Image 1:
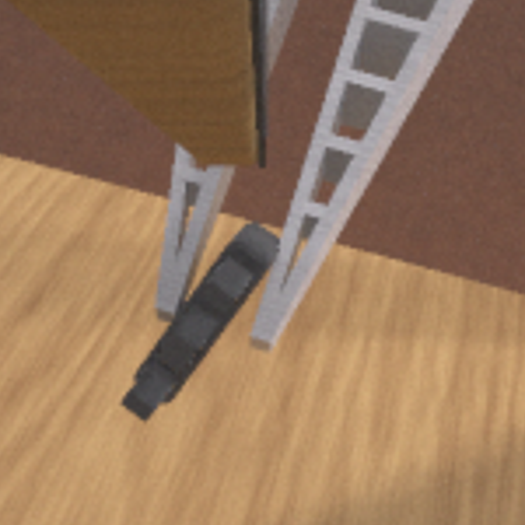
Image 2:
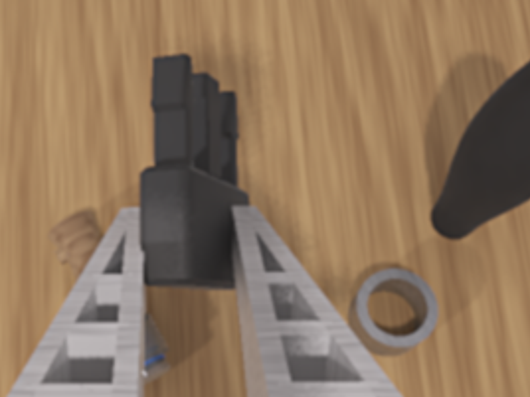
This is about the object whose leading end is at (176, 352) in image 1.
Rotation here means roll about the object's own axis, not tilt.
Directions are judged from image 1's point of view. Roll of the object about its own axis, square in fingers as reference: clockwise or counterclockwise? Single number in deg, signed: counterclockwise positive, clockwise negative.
-20.8
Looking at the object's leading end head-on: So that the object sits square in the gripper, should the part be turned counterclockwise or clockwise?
counterclockwise
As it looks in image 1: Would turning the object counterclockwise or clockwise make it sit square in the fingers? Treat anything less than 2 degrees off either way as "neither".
counterclockwise
